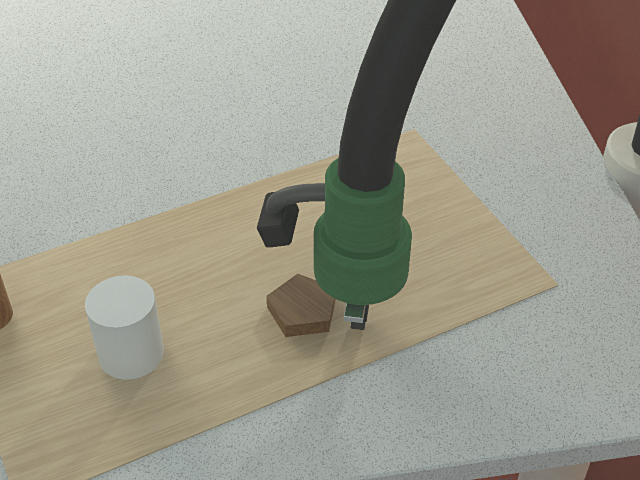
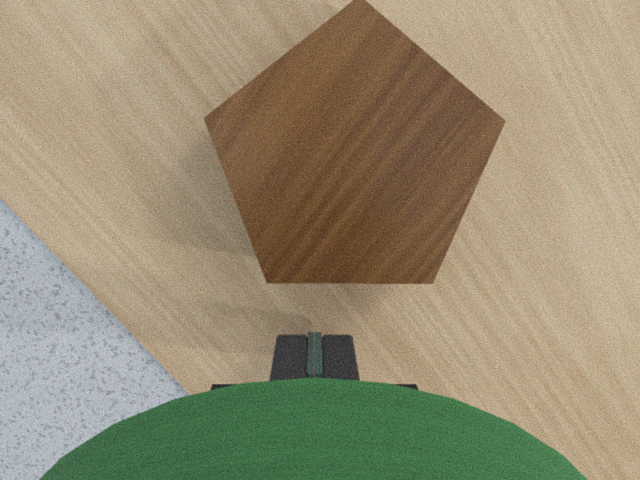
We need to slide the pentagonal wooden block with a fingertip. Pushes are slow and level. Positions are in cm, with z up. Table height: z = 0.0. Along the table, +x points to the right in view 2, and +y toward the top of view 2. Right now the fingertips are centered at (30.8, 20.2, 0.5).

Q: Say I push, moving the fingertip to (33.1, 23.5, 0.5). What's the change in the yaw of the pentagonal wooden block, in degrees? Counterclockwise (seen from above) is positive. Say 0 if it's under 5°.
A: 16

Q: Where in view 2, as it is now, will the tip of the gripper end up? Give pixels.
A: (406, 235)

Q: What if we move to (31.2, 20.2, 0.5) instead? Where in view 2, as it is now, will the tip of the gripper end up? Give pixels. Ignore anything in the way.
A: (331, 351)
